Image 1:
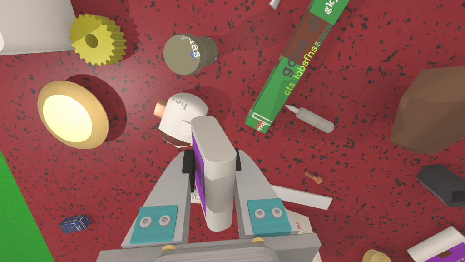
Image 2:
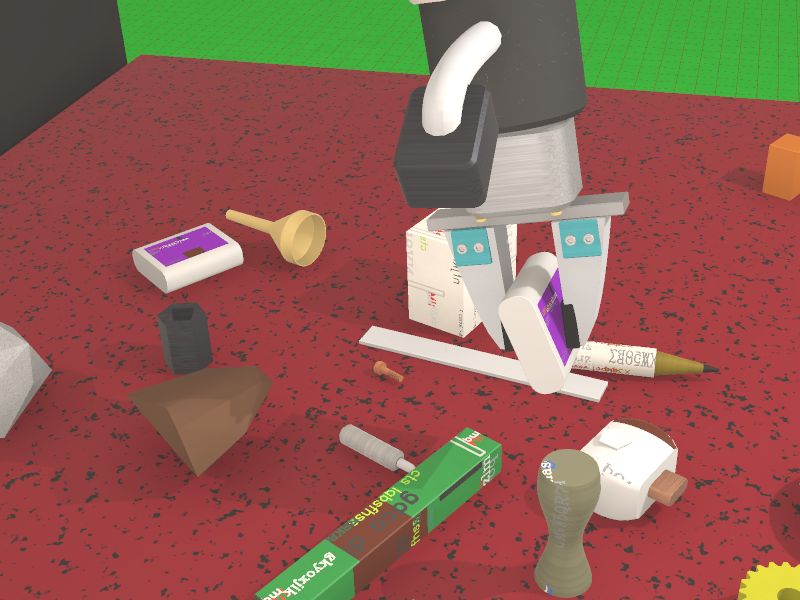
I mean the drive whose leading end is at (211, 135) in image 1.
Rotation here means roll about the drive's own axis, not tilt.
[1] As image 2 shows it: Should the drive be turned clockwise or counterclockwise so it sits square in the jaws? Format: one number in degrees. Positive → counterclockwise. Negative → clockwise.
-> -15
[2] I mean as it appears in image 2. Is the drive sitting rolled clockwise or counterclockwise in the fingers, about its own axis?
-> counterclockwise
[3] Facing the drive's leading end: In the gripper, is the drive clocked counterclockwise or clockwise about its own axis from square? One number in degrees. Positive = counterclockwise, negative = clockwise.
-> 15
